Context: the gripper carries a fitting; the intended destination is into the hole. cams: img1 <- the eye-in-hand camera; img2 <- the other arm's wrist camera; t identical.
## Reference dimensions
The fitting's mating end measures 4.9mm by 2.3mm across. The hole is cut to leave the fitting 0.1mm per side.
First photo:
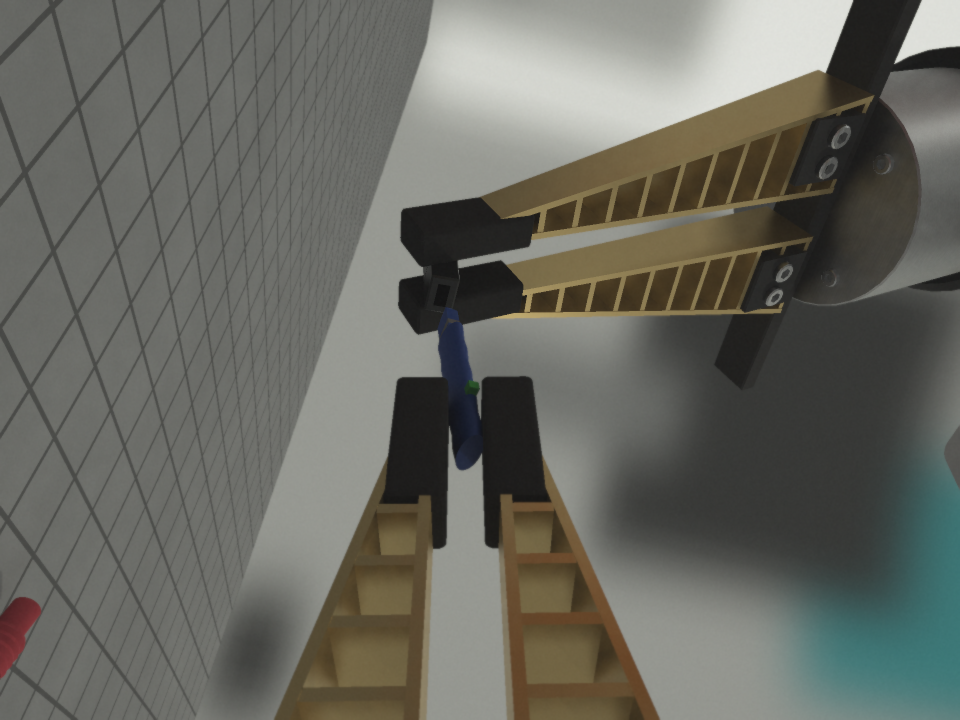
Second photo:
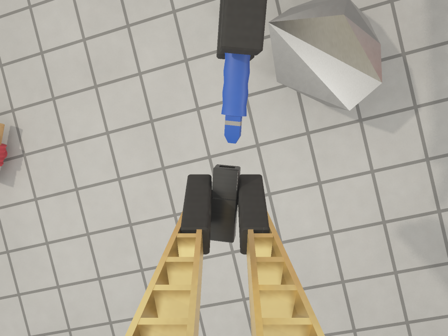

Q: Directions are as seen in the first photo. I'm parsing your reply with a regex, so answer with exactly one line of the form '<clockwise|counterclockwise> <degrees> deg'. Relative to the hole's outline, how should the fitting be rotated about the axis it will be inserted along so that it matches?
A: counterclockwise 7.5 deg
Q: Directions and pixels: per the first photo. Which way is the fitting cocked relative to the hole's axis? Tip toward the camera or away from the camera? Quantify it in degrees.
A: toward, 0.9°
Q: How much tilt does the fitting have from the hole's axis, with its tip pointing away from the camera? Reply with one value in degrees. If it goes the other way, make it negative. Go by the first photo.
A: -0.9
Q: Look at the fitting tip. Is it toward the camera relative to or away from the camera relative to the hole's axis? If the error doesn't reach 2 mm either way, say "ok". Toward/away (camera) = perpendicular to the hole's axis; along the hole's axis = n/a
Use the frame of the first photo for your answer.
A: ok
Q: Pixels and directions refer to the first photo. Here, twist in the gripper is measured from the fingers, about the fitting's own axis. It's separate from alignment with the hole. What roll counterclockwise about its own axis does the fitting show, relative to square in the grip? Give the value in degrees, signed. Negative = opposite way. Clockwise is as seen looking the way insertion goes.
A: -20.9
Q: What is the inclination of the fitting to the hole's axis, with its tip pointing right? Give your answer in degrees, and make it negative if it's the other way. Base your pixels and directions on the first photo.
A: -3.1
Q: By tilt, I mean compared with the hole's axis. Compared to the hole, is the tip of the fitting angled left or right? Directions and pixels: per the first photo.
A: Left.
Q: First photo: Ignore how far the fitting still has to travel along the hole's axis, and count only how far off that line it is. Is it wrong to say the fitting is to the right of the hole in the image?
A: No
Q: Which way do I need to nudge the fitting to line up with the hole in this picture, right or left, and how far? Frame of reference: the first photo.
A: Left, 0.6 mm
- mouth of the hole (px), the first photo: (441, 295)
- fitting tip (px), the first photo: (446, 312)
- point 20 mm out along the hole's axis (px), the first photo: (445, 352)
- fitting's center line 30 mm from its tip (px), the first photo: (463, 414)
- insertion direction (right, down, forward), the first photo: [-0.08, -0.58, 0.81]
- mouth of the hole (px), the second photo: (227, 166)
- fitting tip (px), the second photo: (232, 142)
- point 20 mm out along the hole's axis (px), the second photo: (231, 105)
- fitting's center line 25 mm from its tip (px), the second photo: (237, 62)
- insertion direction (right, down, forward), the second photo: [-0.06, 0.97, 0.21]
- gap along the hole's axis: 8.1 mm
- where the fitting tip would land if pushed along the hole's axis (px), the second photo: (230, 167)
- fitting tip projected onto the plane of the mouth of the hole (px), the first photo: (444, 291)
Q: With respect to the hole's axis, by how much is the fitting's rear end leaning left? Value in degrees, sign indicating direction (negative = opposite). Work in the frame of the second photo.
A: 0.4
